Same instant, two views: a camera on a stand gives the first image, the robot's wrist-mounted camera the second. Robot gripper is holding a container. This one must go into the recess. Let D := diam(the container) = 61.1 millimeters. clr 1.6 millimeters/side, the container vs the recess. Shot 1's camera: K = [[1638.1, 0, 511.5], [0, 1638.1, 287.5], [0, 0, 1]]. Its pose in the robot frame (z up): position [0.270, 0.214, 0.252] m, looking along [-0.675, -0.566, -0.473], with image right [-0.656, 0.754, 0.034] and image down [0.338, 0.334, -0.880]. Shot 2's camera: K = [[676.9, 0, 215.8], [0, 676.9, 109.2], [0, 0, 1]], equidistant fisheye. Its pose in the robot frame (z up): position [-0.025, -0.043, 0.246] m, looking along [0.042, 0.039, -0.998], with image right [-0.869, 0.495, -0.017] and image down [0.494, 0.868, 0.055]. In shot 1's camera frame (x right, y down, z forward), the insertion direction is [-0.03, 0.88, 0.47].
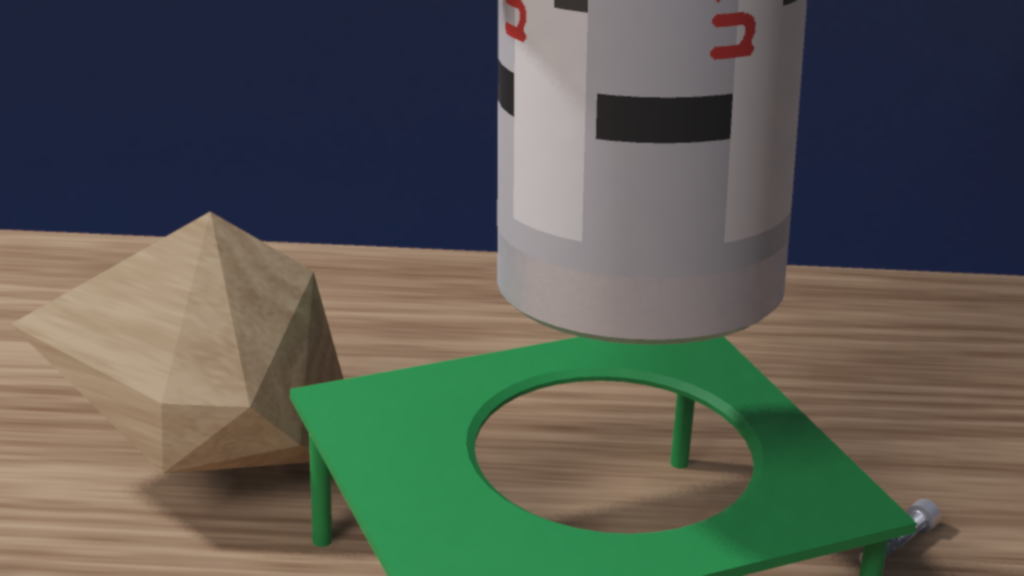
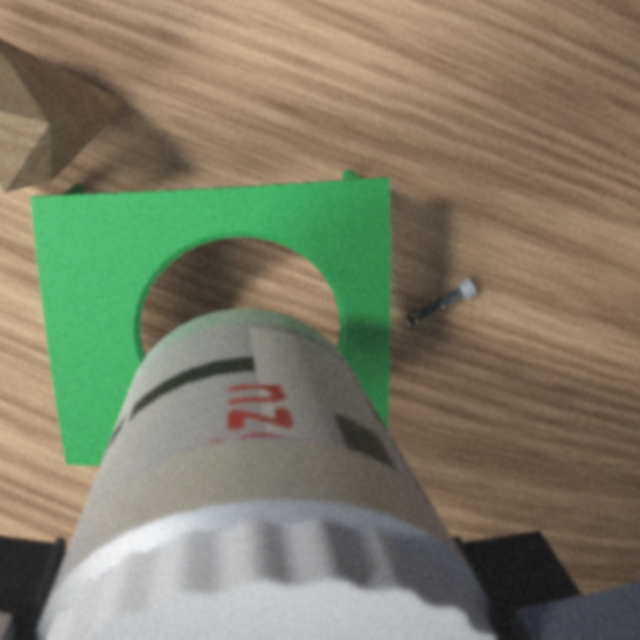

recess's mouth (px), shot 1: [614, 444]
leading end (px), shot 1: [640, 290]
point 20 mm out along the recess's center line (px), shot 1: [620, 369]
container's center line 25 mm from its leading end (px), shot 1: [644, 179]
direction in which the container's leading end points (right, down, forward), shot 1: [-0.01, 0.93, 0.38]
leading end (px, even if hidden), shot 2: [244, 417]
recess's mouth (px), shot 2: [240, 334]
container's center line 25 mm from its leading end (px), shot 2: [247, 458]
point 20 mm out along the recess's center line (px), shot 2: [241, 359]
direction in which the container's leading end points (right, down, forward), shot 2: [0.01, 0.06, 1.00]
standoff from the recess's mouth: 0.0434 m
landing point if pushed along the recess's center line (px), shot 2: [241, 352]
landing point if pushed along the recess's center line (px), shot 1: [626, 458]
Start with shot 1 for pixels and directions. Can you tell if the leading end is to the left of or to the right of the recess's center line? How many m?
right, 0.0030 m
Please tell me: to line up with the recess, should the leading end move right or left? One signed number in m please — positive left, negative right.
+0.0030
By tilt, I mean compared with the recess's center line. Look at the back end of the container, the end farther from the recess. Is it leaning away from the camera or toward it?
Away
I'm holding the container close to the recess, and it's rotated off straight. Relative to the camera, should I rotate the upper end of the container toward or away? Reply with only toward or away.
toward
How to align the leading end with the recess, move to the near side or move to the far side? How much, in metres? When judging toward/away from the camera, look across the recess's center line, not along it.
far side, 0.0056 m
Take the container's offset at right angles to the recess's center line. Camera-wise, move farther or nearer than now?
Farther
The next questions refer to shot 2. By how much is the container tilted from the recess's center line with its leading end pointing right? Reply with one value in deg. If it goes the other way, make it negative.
-1
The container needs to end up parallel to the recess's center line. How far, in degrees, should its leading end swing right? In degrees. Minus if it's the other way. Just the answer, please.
+1
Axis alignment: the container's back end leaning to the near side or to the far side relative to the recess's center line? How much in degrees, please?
near side, 6 deg
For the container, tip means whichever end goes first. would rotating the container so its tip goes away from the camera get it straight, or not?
no
